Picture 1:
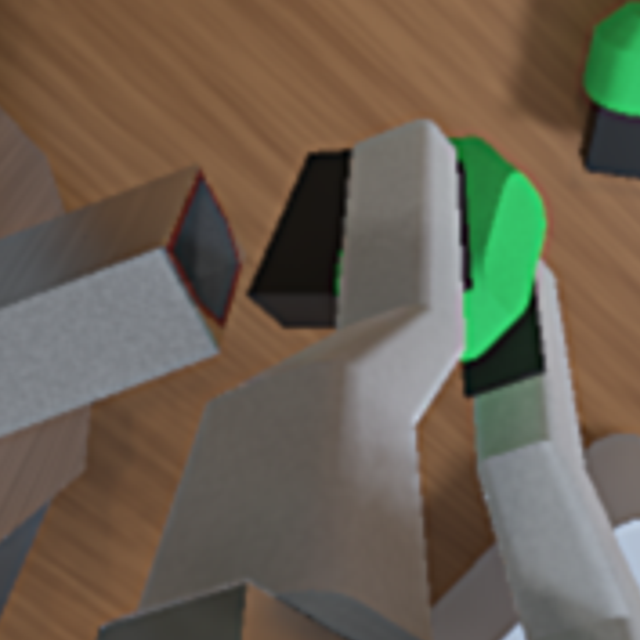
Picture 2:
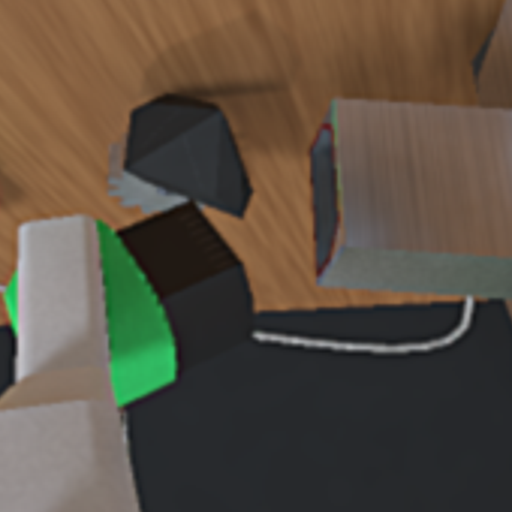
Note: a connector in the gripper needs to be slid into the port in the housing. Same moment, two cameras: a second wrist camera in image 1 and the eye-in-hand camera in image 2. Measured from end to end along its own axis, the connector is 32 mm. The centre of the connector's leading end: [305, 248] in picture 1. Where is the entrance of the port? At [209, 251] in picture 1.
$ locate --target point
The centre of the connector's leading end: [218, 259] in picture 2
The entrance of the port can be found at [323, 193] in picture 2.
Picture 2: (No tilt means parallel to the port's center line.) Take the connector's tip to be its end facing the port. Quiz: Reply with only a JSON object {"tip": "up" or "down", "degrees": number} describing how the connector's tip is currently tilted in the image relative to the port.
{"tip": "up", "degrees": 25.5}
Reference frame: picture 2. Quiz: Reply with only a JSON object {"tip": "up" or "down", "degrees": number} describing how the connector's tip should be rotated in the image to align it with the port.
{"tip": "down", "degrees": 25.5}
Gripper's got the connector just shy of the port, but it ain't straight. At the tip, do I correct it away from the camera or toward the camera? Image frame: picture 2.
Toward
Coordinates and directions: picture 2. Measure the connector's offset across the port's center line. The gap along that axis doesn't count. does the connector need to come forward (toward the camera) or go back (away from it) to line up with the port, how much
back, 3.9 mm
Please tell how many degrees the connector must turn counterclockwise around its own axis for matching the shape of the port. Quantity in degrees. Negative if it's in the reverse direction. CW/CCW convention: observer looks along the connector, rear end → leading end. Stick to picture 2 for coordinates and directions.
-22.0
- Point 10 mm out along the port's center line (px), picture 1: [272, 227]
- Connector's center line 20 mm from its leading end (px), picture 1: [430, 245]
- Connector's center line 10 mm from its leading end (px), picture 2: [161, 285]
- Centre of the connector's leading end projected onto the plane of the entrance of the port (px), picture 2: [326, 266]
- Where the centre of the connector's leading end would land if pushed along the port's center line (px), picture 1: [189, 293]
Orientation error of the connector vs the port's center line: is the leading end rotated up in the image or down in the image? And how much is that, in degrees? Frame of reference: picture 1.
14.5 degrees up
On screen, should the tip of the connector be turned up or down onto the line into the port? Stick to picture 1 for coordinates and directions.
down
